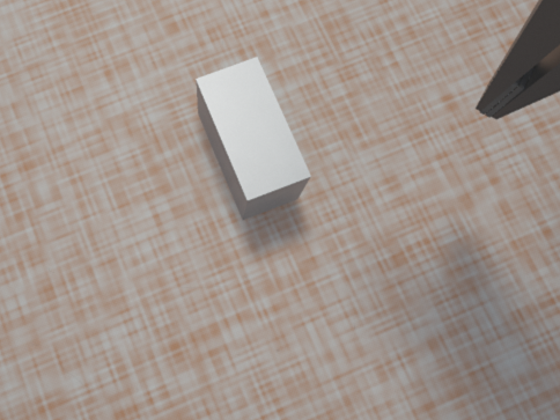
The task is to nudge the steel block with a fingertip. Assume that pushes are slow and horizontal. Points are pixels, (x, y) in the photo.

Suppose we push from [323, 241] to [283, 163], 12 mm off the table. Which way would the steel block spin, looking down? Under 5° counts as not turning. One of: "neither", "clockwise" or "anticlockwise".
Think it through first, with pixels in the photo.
In the photo, it goes mostly up.
The center of mass is at [249, 142].
The push's line passes right of the center of mass.
Pushing up, right of the center of mass, turns it counterclockwise.
Answer: anticlockwise
